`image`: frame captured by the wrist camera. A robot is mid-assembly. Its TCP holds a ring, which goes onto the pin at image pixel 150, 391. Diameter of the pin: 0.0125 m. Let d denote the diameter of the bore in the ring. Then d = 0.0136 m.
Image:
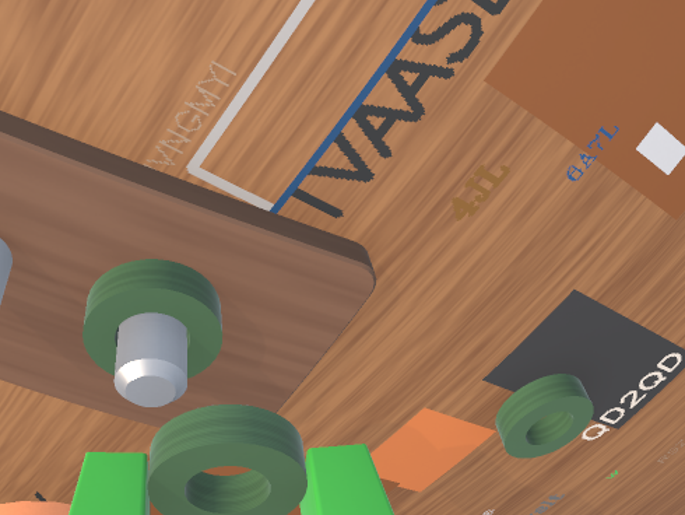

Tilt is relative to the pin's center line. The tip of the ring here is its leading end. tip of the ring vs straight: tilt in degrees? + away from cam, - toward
+3°
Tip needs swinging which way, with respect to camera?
Toward the camera.
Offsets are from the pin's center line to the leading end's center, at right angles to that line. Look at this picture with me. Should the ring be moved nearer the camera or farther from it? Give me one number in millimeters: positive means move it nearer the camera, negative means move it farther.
+6.9 mm
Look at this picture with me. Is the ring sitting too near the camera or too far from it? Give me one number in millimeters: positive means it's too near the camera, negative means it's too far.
-6.9 mm
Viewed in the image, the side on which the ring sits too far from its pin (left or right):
Right
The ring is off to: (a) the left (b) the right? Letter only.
b
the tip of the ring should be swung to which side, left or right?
left
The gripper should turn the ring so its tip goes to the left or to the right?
So the tip goes to the left.
